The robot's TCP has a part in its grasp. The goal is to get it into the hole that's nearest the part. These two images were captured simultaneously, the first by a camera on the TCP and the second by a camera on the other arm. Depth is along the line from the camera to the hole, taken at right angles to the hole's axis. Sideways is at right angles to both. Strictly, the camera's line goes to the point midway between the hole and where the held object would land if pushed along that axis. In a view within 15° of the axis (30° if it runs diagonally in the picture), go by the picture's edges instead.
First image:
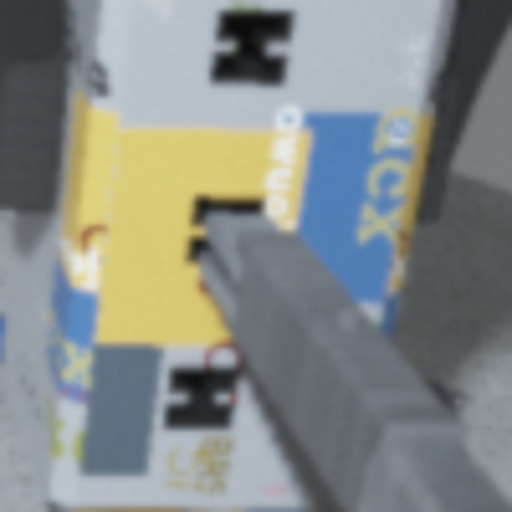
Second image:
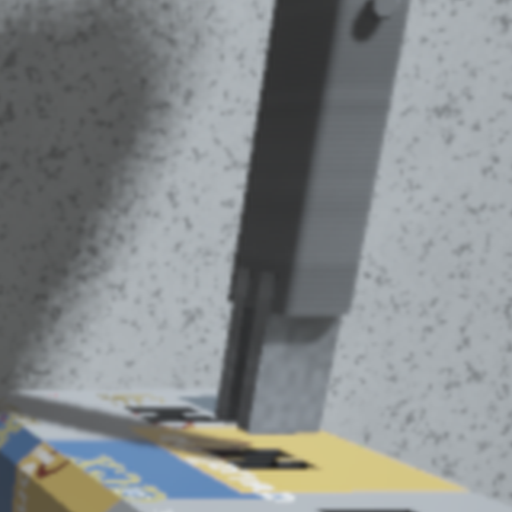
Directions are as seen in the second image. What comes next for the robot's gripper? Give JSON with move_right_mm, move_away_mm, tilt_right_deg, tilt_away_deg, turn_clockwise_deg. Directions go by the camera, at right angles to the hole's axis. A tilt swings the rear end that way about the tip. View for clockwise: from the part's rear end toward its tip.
{"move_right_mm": 0.1, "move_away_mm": -0.1, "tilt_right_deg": 0, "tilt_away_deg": 0, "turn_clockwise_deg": 0}
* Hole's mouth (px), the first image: [225, 231]
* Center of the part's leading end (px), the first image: [232, 242]
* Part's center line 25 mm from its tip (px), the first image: [311, 348]
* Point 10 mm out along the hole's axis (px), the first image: [252, 268]
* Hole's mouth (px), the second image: [260, 458]
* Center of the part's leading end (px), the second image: [264, 426]
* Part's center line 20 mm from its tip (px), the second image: [307, 180]
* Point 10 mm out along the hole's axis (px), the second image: [281, 342]
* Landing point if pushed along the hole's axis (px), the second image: [259, 458]
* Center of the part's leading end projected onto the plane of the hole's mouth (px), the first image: [225, 232]
